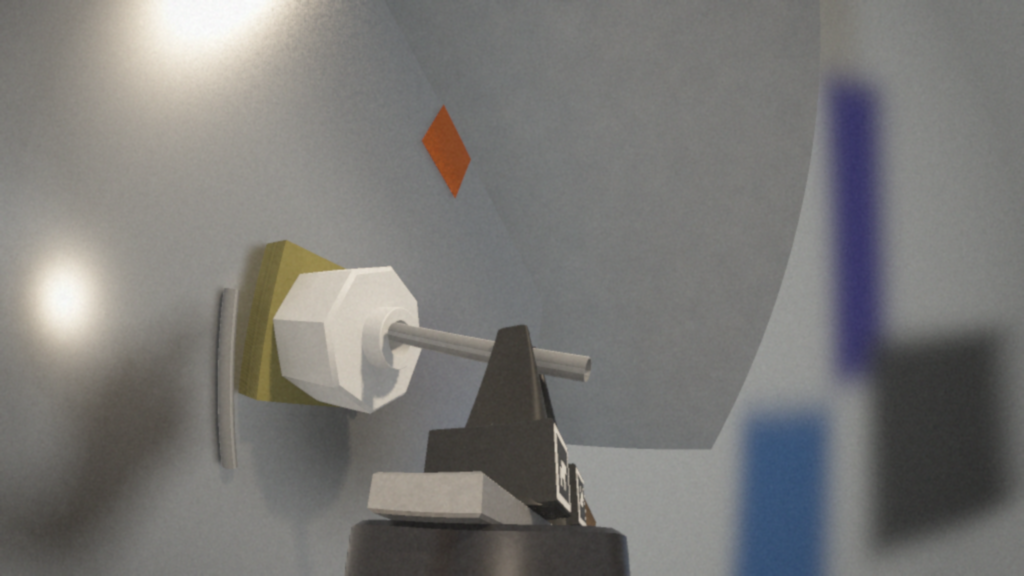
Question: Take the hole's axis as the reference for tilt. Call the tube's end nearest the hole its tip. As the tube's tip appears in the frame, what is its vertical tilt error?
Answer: Tip tilted up
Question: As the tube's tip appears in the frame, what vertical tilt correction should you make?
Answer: Tip tilted down
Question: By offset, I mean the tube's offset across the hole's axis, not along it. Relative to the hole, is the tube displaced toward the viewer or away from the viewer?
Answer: Toward the viewer
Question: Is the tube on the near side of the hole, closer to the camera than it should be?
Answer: Yes
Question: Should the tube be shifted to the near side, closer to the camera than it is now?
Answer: No
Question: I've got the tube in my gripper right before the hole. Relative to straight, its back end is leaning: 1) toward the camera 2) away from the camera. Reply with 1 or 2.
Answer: 1
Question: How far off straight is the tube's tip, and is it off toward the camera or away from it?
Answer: 5.8°, away from the camera
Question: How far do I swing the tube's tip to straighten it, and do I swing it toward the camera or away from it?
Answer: 5.8°, toward the camera
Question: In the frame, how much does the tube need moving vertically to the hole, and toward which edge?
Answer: 2.4 mm, toward the bottom edge
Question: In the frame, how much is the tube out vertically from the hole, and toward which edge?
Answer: 2.4 mm, toward the top edge
